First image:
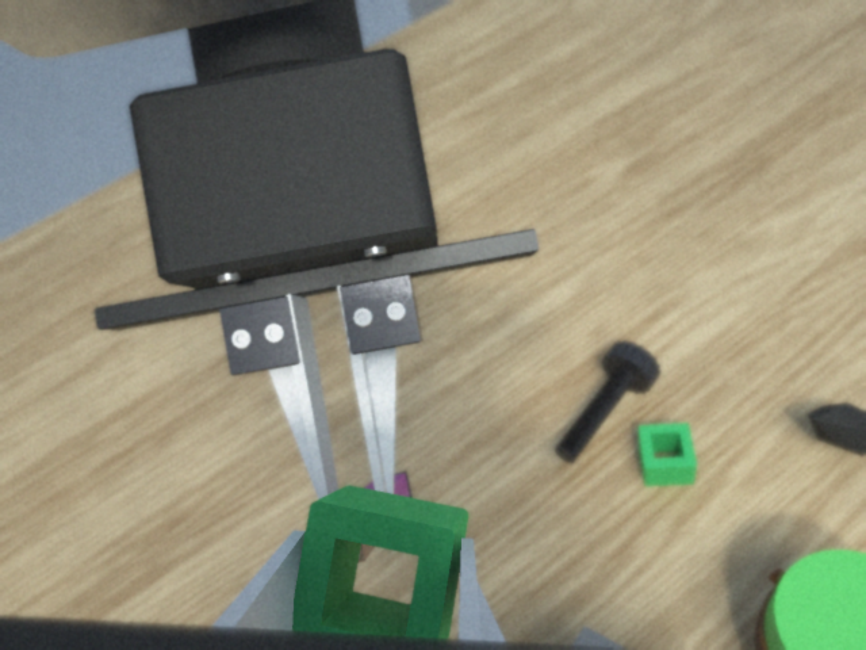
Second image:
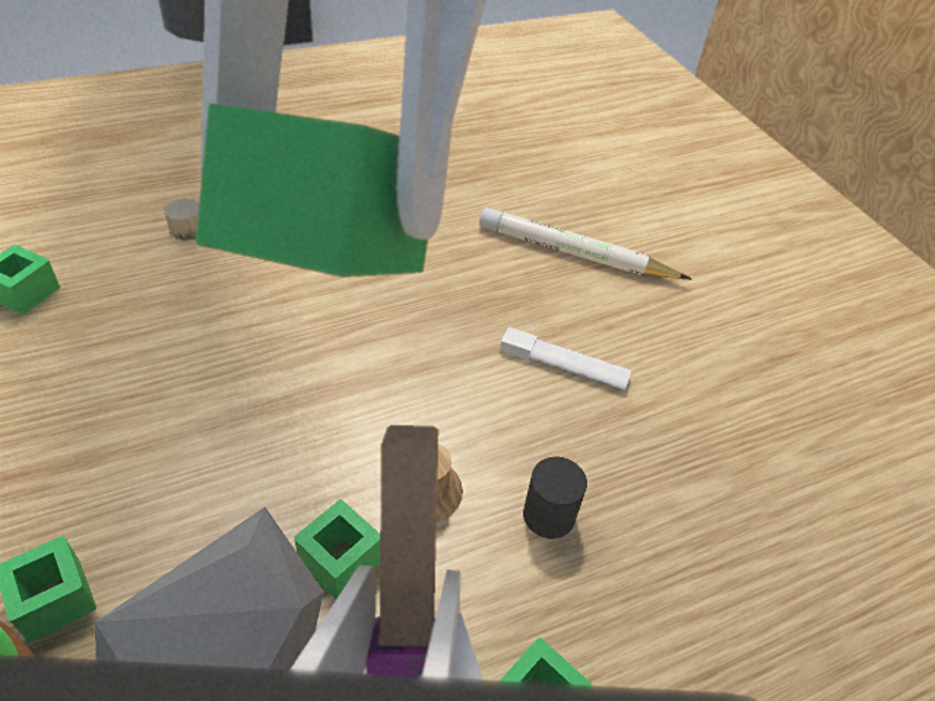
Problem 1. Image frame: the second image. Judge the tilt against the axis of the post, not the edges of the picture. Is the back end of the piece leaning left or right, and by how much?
Right, 8°
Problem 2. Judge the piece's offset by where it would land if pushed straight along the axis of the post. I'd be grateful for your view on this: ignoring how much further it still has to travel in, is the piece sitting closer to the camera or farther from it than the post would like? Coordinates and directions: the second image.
farther
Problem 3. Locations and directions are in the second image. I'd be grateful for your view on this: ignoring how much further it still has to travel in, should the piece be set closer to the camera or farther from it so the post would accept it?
closer
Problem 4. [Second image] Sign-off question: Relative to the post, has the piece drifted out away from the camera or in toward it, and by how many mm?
Out away from the camera, 2.6 mm
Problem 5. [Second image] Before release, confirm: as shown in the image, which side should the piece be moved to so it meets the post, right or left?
Right
